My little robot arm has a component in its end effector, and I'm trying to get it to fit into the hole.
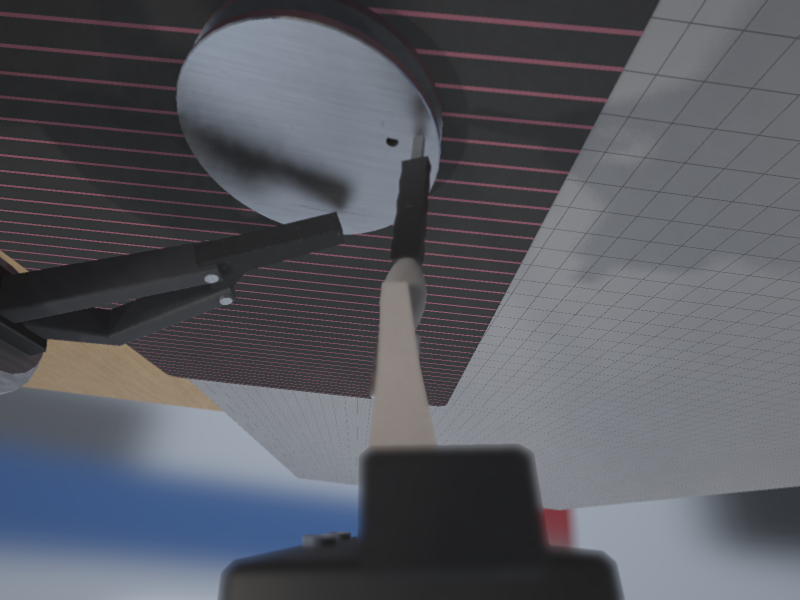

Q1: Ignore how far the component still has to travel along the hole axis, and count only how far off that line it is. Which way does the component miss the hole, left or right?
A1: right
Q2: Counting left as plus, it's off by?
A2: -8 mm
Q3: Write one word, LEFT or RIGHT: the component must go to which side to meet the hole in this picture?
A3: LEFT
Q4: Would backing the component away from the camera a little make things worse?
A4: No
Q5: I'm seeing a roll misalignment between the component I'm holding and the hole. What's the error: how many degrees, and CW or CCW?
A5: 30° CCW
